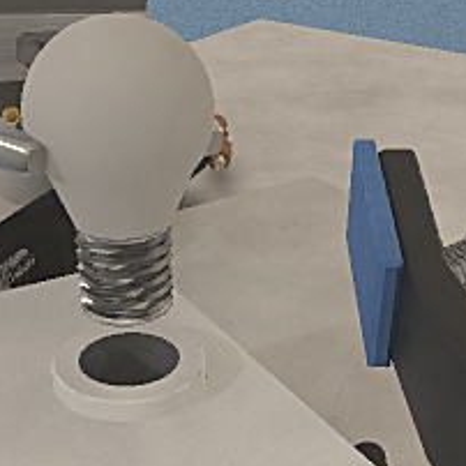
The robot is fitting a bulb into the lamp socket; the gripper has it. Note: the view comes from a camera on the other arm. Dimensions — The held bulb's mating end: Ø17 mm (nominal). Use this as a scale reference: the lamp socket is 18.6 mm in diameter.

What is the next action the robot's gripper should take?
It's lined up and straight, so slide it straight in.
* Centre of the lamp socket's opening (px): (129, 358)
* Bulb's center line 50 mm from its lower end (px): (115, 31)
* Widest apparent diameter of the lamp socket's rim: 101 px
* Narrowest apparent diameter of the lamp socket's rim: 54 px
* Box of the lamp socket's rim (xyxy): [78, 332, 179, 386]
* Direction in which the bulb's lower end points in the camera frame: [0.00, 0.92, 0.40]
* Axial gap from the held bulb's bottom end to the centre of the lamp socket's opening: 11.3 mm
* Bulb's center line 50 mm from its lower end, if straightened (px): (116, 31)
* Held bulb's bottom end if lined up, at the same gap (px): (127, 304)
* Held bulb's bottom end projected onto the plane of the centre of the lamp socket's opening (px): (128, 358)
